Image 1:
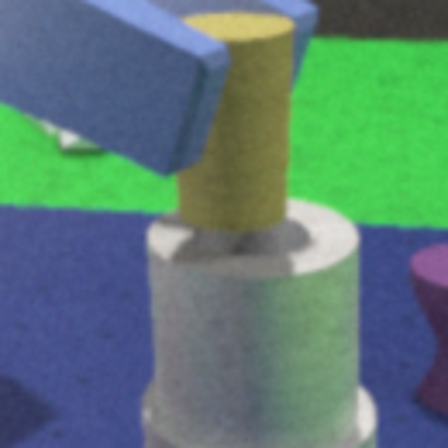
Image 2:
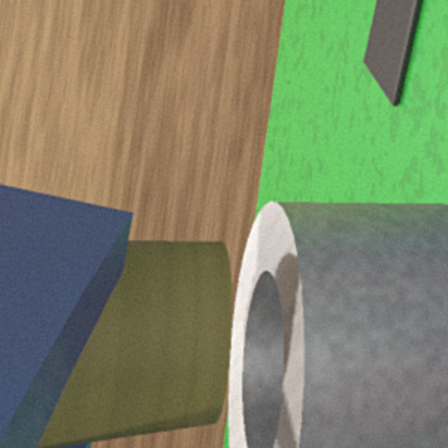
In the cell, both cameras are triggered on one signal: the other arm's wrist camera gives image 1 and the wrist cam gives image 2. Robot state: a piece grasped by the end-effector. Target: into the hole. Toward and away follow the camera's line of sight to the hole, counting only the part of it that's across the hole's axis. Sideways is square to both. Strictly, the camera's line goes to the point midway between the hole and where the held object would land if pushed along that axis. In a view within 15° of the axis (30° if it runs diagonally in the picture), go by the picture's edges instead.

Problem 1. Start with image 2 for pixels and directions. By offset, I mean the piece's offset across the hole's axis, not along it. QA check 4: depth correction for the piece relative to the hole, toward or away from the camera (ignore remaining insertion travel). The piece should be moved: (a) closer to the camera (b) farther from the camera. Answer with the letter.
b
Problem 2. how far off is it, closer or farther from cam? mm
closer, 2.6 mm
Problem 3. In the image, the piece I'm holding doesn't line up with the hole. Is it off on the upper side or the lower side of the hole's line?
upper
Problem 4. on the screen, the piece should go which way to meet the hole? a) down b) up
a
